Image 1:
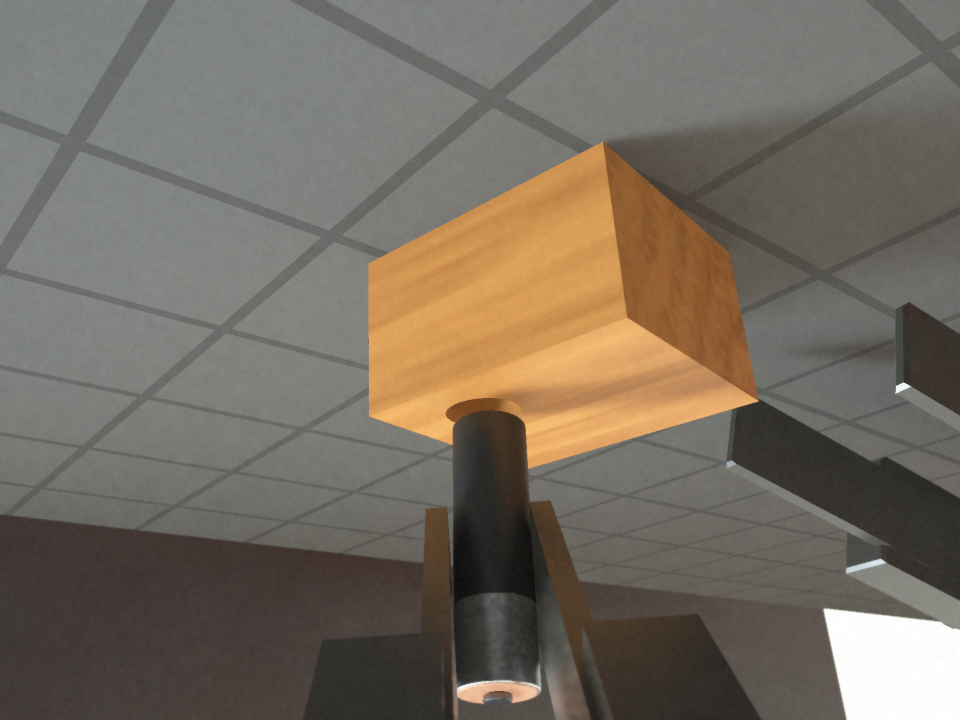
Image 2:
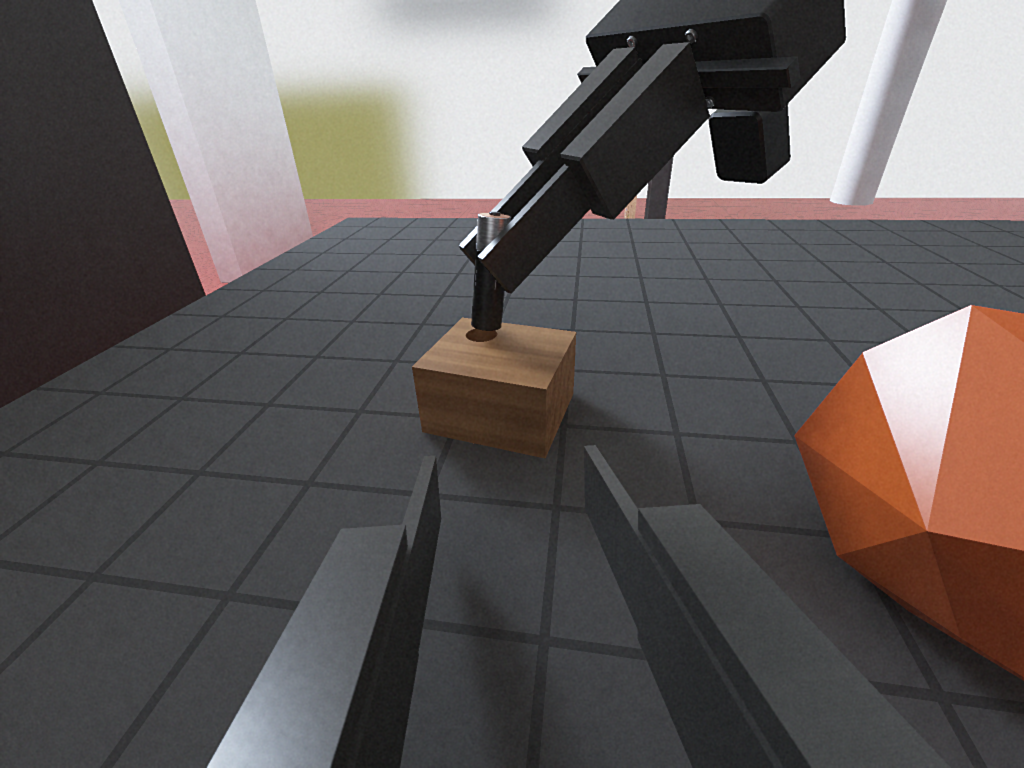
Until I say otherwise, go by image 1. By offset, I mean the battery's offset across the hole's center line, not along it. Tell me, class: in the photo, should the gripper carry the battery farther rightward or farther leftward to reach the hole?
It should carry it farther leftward.

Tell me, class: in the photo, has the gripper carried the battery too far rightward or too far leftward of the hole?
It has carried it too far rightward.

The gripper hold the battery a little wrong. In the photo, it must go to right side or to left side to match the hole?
Left side

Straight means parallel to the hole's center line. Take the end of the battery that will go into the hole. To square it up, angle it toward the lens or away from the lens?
Toward the lens

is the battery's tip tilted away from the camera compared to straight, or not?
yes

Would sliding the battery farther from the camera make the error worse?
No

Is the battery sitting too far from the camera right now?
No

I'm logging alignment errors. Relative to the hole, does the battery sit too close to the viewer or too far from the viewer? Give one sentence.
It sits too close to the viewer.
